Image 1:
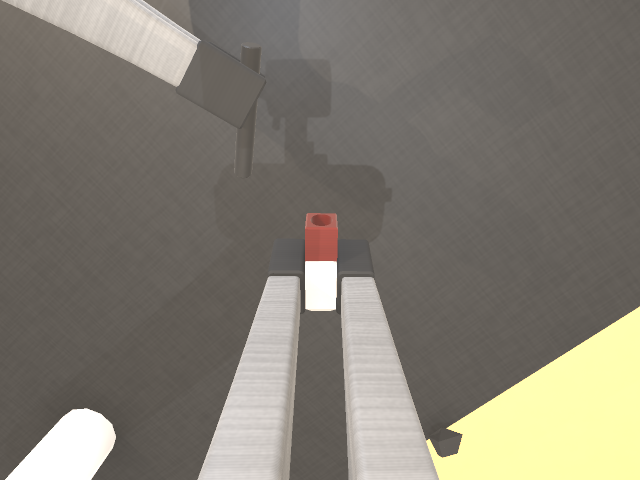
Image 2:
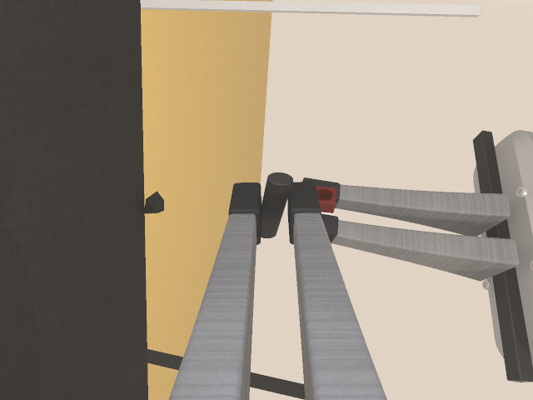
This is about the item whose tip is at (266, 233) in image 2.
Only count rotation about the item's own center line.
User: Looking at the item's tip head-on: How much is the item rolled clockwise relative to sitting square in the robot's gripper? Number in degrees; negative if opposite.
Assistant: 1
